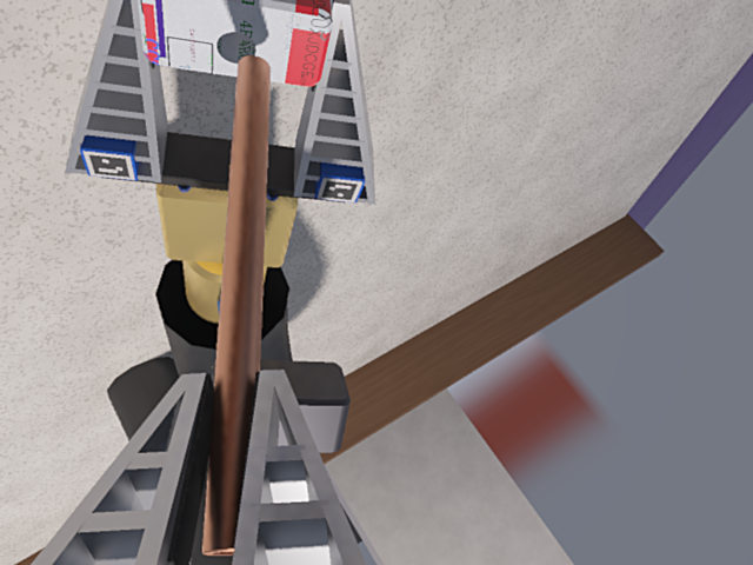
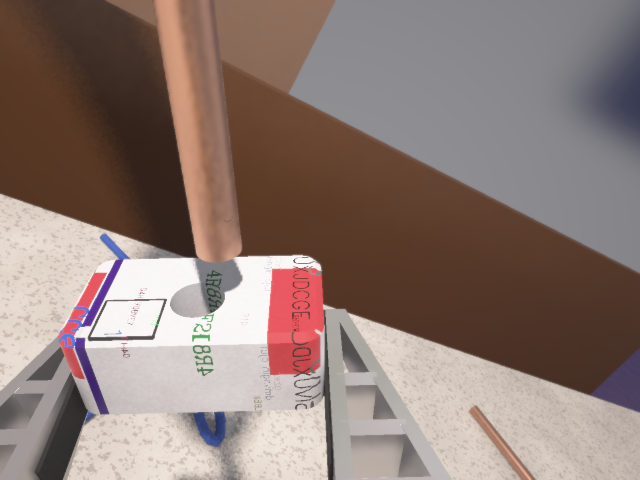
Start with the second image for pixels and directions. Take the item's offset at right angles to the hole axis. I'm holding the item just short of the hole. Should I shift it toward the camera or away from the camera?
I should shift it toward the camera.

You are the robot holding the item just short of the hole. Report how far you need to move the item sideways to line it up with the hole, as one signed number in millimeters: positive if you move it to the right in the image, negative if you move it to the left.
-5.4 mm

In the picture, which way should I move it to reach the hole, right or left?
left
